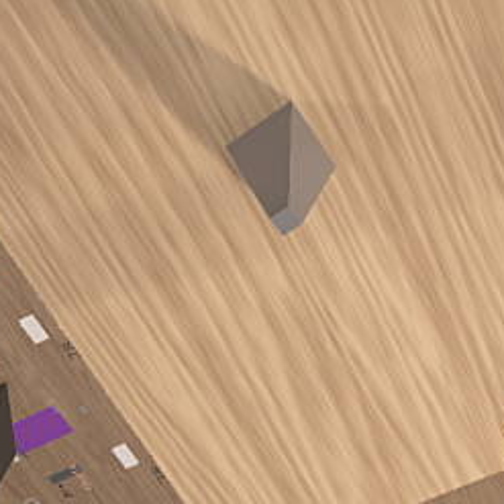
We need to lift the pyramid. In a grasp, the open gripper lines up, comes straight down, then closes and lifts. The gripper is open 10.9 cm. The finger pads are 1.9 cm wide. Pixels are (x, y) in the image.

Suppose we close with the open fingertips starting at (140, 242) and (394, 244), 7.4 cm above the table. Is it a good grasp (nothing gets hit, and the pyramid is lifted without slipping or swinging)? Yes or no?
No
